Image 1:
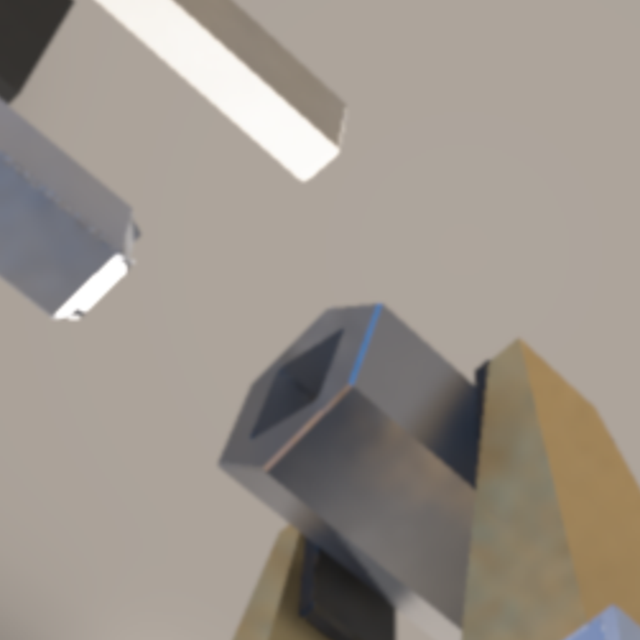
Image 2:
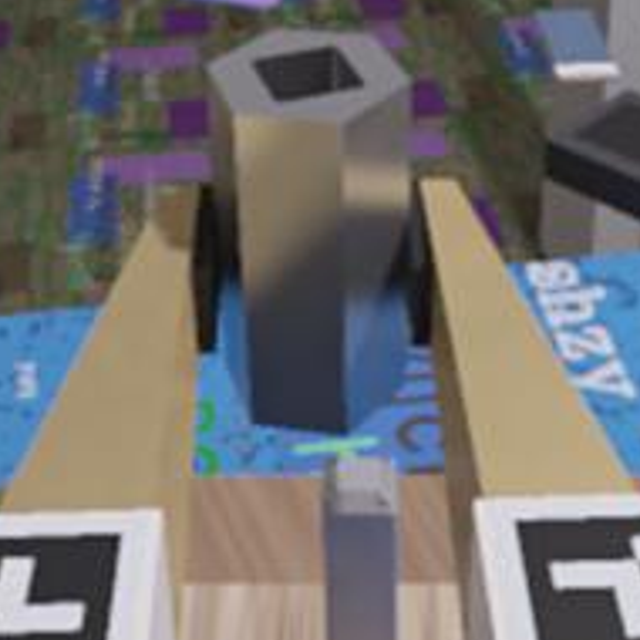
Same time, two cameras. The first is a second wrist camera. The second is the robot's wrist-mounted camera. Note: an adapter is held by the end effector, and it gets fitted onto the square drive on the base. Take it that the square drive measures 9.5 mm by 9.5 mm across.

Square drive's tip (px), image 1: [110, 275]
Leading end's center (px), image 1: [297, 383]
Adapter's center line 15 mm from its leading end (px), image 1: [410, 479]
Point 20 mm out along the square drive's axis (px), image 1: [272, 405]
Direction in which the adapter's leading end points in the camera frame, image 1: [-0.68, -0.64, -0.35]
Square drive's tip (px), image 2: [359, 473]
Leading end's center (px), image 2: [314, 376]
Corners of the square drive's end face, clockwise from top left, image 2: [329, 451], [389, 451], [390, 496], [327, 496]
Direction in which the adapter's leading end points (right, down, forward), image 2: [0.01, 0.89, 0.46]
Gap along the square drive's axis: 1.9 cm
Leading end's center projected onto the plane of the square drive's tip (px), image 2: [319, 494]
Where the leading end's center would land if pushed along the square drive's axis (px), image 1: [142, 257]
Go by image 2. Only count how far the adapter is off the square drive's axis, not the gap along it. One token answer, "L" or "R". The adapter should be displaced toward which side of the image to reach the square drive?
R
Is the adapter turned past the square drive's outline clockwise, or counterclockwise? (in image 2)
counterclockwise
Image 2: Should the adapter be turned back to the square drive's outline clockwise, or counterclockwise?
clockwise
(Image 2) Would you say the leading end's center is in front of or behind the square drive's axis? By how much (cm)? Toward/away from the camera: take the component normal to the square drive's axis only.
0.3 cm in front
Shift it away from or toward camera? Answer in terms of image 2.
Away
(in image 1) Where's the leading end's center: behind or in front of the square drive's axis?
In front
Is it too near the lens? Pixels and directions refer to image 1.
Yes
